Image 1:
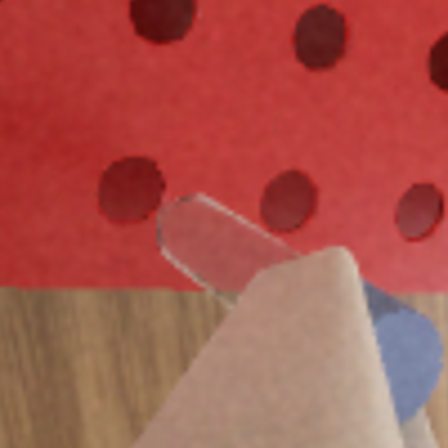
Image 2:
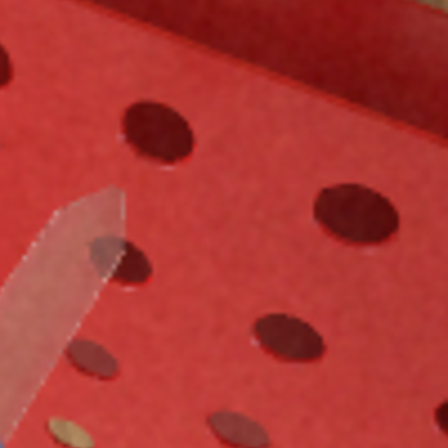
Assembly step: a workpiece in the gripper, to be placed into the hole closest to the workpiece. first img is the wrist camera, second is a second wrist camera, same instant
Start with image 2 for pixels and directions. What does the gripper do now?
It's lined up and straight, so push it straight in.
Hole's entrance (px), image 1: [132, 191]
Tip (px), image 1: [166, 212]
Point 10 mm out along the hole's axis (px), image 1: [159, 209]
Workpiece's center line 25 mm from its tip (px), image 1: [249, 271]
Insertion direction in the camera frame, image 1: [-0.54, -0.21, 0.82]
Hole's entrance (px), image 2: [155, 135]
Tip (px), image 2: [116, 192]
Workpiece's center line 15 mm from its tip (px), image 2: [63, 272]
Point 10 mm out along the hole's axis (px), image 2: [124, 182]
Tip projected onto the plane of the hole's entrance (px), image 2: [153, 136]
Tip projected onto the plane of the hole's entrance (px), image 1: [134, 190]
